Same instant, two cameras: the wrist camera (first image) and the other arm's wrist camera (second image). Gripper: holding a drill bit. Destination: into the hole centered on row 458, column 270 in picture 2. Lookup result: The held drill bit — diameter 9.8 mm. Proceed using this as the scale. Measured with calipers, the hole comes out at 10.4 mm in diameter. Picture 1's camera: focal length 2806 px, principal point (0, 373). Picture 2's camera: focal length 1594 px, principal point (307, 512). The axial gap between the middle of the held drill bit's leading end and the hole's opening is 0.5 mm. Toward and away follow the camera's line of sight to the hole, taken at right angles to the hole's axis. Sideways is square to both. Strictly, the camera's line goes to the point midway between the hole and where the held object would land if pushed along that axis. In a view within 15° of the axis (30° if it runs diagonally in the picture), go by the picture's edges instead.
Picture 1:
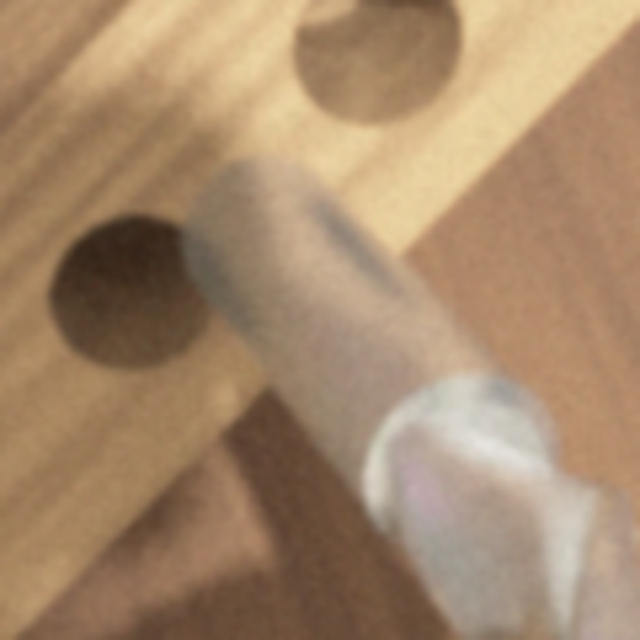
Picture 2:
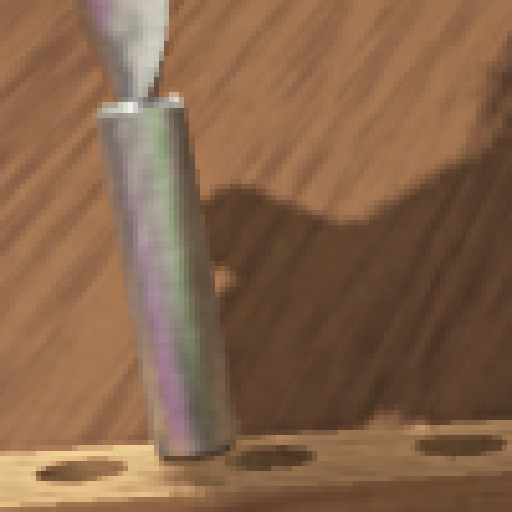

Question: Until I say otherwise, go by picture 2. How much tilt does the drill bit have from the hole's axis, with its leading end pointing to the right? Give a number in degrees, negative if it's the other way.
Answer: +5
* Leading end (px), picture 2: (197, 452)
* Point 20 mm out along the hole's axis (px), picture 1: (185, 432)
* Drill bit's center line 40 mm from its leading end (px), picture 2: (135, 86)
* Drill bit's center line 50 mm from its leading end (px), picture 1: (558, 580)
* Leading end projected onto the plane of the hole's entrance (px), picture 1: (256, 226)
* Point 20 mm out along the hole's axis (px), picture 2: (258, 276)
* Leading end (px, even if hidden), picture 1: (257, 228)

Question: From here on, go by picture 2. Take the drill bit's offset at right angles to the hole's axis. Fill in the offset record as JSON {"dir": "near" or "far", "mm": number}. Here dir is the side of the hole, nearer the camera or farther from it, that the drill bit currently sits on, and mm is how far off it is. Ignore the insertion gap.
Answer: {"dir": "far", "mm": 3}

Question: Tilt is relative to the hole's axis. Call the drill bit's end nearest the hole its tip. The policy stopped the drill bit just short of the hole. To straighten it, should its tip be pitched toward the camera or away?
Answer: Its tip should be pitched away from the camera.

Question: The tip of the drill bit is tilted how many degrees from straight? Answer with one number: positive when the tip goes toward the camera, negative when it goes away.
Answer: +2°
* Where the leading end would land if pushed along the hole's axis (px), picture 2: (198, 457)

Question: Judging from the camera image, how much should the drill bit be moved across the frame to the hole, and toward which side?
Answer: 8 mm toward the right
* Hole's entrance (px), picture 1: (133, 293)
